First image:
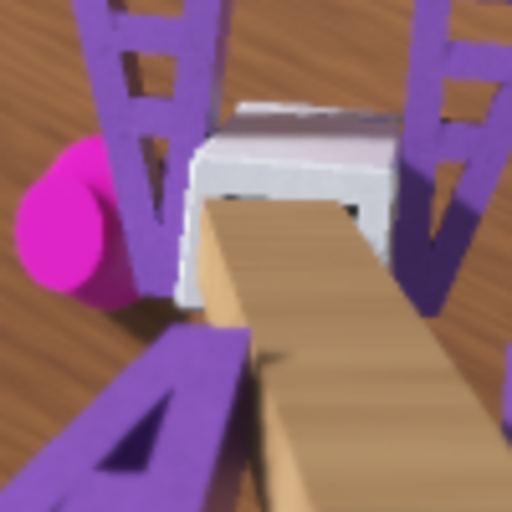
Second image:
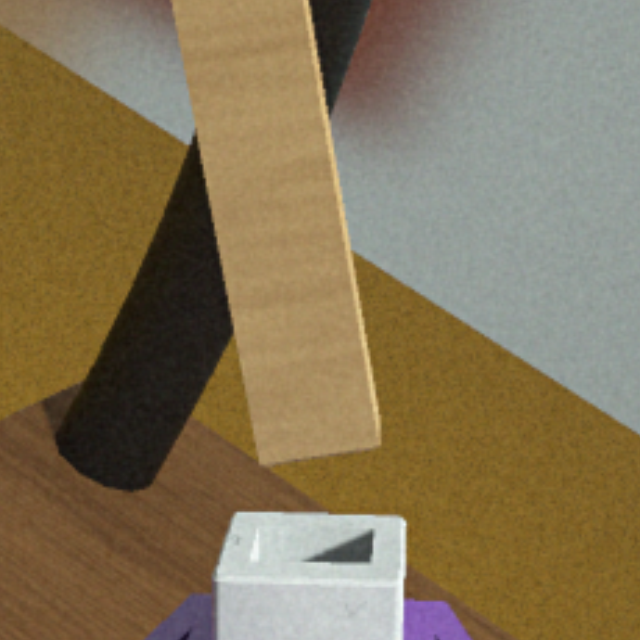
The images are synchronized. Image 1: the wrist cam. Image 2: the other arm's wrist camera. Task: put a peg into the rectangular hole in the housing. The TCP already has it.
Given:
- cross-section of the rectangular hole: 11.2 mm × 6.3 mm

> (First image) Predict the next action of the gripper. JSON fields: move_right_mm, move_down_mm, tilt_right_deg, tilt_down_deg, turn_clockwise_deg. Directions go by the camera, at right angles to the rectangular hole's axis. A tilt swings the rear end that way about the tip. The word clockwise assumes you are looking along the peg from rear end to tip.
{"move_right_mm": 0.6, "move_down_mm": 2.0, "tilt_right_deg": -11, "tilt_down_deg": -1, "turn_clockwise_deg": 2}
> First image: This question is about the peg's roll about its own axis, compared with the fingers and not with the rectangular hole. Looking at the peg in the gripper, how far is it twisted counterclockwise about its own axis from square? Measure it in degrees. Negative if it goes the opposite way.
0
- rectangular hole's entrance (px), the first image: [287, 240]
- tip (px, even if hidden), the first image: [268, 237]
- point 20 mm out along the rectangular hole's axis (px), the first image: [264, 289]
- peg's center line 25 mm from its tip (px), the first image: [303, 313]
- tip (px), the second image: [322, 445]
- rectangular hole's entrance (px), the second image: [313, 544]
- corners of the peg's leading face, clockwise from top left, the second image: [271, 442], [376, 426], [375, 449], [265, 466]
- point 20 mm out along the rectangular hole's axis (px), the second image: [317, 341]
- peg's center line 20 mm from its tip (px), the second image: [284, 234]
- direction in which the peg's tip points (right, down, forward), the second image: [0.15, 0.97, 0.16]
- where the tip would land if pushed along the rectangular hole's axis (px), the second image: [320, 555]
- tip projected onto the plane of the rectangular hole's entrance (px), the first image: [279, 214]
